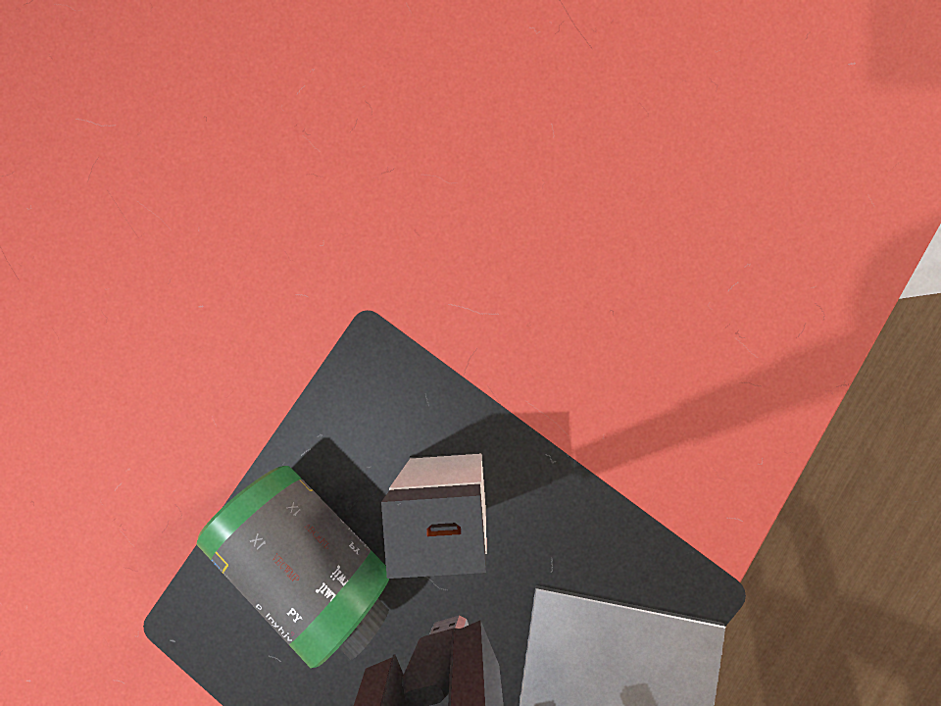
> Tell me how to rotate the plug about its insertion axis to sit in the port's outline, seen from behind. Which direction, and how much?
Clockwise, 18 degrees
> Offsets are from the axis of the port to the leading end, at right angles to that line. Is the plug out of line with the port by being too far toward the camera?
No
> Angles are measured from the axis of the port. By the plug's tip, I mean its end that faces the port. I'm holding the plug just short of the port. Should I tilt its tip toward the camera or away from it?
Away from the camera.
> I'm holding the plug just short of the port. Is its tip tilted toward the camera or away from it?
Toward the camera.
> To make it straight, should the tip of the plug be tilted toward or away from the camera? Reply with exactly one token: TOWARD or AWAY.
AWAY
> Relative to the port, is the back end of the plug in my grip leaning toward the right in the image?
No
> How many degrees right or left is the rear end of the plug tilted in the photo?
9° left.
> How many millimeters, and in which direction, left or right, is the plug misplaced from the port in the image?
8 mm, right
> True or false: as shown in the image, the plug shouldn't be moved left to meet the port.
False
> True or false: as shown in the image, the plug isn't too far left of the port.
True
